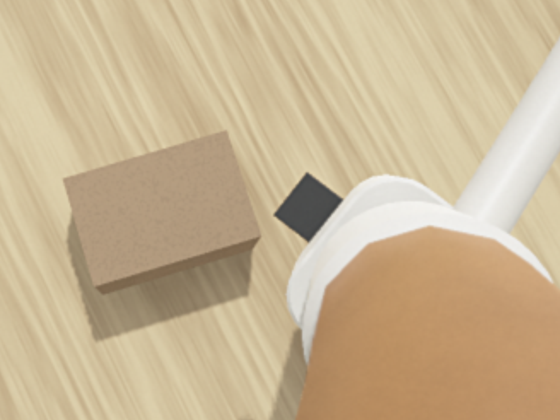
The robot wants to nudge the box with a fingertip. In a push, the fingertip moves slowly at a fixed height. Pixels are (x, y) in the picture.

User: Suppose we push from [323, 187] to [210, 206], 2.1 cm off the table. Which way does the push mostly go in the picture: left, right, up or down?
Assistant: left

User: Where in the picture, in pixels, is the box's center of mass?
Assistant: [162, 215]

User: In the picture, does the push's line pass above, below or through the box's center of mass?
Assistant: Through it

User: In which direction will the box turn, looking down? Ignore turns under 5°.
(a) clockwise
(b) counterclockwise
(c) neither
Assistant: c
